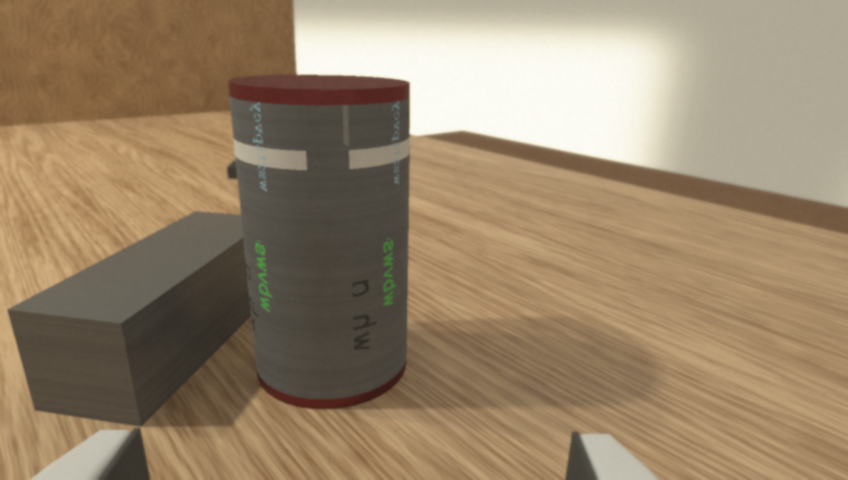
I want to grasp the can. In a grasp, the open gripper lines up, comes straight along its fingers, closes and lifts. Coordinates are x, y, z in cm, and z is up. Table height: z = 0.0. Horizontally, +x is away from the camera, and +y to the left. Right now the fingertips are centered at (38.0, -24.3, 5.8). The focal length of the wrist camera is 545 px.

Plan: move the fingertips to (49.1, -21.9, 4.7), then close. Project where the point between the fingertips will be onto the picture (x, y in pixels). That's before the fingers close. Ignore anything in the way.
(330, 276)

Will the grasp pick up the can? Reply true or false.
true

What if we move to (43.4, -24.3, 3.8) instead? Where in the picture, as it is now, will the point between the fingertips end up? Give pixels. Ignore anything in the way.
(379, 380)

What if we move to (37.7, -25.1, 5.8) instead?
(395, 464)
